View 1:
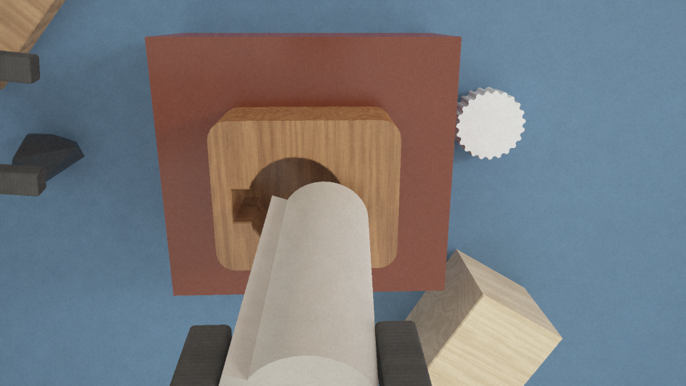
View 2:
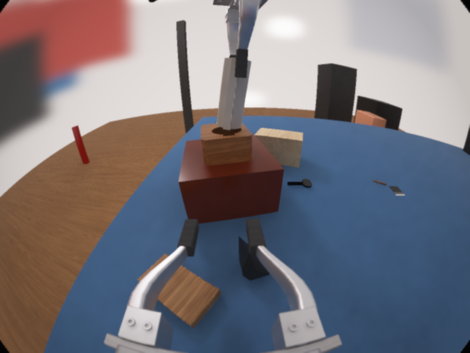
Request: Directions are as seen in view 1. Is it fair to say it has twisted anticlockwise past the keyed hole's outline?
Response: No
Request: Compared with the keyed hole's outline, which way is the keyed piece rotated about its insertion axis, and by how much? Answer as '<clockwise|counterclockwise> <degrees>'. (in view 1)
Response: clockwise 17.2
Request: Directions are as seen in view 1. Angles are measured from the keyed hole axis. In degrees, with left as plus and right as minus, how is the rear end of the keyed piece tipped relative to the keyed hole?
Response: +2.5°
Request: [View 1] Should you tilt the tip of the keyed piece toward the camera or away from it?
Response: away
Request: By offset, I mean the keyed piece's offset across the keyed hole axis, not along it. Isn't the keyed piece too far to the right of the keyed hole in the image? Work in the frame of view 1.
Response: Yes
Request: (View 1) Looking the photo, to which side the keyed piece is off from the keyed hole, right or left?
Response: Right
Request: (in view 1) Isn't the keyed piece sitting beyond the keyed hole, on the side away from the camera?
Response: Yes
